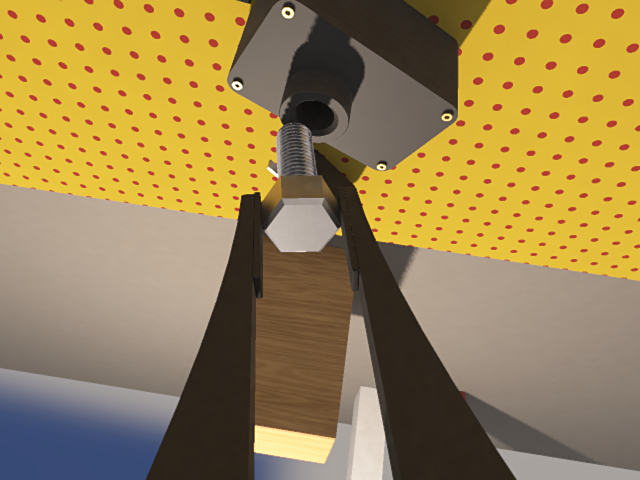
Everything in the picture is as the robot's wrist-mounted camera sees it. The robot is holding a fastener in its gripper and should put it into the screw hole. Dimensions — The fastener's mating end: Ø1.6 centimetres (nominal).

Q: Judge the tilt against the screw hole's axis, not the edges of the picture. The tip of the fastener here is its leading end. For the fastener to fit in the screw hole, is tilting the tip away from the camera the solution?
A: No
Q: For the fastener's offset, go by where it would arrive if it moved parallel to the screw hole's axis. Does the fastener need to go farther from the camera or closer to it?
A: Closer to the camera, by 11.0 mm.
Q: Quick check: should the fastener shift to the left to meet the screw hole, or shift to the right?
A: It should shift to the right.
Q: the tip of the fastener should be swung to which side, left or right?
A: right
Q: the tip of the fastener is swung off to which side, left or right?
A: left
